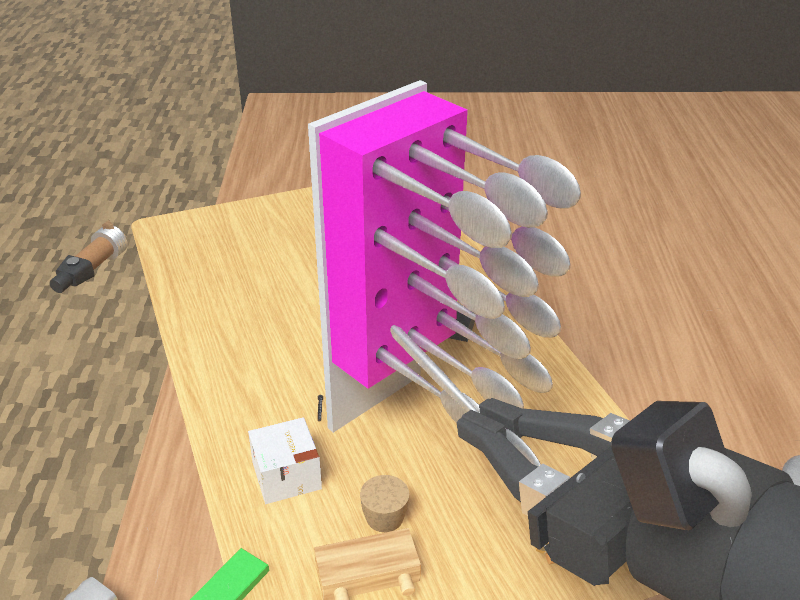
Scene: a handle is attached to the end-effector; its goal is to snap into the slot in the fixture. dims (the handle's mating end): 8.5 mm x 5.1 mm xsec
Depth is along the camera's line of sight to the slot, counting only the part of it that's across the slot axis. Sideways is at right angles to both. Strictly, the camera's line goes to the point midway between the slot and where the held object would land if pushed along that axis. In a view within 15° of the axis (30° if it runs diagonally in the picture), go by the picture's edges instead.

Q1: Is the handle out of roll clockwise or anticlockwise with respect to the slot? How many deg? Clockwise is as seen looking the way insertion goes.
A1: Can't tell exactly from this view: probably between 18.0 degrees clockwise and 10.0 degrees anticlockwise. A closer look or another angle would help.
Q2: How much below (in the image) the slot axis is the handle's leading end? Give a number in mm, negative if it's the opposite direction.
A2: 11
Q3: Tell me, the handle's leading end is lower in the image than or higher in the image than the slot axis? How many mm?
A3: lower, 11 mm
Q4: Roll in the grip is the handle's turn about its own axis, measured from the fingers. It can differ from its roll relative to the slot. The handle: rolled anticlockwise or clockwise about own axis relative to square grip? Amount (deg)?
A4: Unclear from this view: probably between 13.0 degrees clockwise and 16.0 degrees anticlockwise. I'd look again from closer, or from another side.
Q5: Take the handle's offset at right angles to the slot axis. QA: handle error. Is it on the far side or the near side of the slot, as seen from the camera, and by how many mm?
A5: Near side, 10 mm
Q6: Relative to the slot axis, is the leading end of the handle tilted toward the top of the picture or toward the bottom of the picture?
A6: up
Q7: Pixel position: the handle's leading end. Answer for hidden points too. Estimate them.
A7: [392, 328]
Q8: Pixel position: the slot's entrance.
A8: [381, 298]
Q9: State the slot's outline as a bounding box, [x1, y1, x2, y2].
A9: [374, 288, 387, 308]
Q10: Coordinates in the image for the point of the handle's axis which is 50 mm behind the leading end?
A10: [446, 384]
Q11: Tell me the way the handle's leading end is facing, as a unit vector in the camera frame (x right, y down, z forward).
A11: [-0.61, -0.61, 0.51]
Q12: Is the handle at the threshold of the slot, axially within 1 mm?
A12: no
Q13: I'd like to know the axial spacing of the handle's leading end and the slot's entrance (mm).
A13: 26 mm
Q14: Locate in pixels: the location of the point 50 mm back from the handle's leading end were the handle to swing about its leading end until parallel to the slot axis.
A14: [454, 369]
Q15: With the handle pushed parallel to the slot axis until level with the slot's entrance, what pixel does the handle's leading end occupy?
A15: [362, 308]
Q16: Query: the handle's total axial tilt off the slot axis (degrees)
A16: 11.4 degrees
